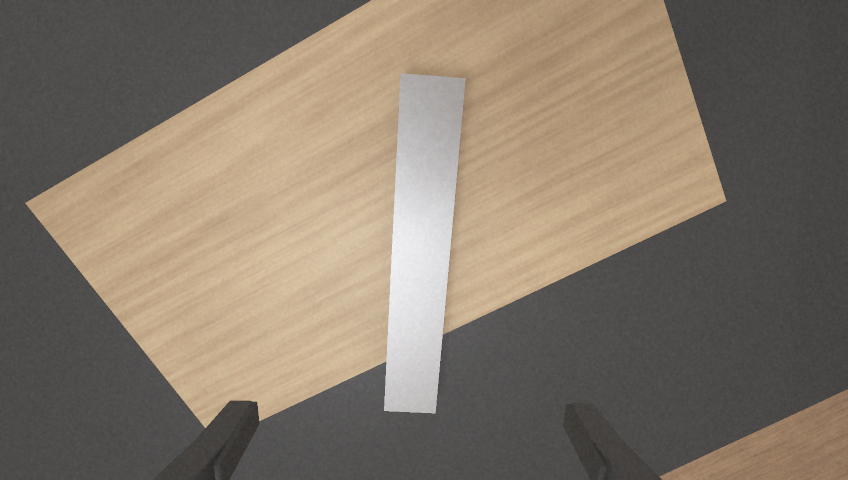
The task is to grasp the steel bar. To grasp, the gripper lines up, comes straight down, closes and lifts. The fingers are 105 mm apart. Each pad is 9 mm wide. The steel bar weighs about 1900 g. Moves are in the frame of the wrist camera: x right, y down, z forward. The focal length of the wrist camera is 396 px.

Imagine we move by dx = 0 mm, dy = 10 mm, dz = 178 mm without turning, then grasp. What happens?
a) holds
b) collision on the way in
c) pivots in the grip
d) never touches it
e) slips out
c

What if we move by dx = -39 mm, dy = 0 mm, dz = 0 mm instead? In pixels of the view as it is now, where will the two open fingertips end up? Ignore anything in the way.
(145, 412) and (452, 414)

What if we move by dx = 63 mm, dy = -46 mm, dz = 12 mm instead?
(441, 273) and (720, 277)

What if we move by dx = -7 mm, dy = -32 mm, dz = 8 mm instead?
(249, 314) and (537, 317)

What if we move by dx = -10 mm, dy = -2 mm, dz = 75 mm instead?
(298, 346) and (495, 348)
